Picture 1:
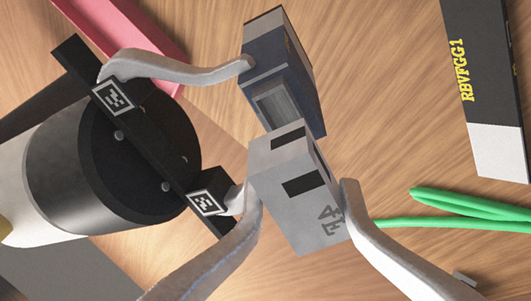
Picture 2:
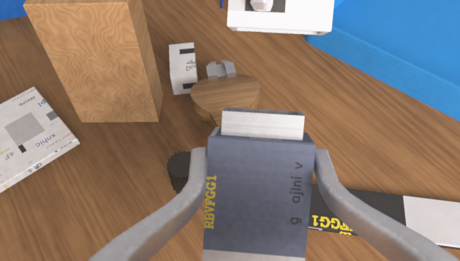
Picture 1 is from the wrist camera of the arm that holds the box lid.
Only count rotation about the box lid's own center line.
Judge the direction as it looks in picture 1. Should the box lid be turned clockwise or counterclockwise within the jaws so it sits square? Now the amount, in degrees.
29° clockwise
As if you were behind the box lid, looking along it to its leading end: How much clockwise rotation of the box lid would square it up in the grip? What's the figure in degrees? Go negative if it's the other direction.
29
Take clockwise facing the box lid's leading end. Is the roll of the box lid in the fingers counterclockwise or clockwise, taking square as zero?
Clockwise
